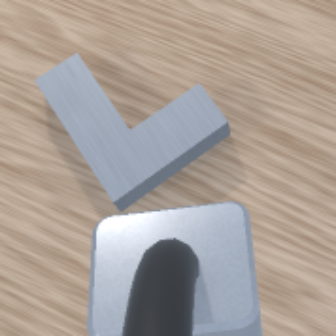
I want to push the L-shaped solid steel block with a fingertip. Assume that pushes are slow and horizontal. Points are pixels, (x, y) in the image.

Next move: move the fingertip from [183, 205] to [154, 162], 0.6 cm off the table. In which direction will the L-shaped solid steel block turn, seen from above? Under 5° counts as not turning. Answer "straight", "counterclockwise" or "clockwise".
straight
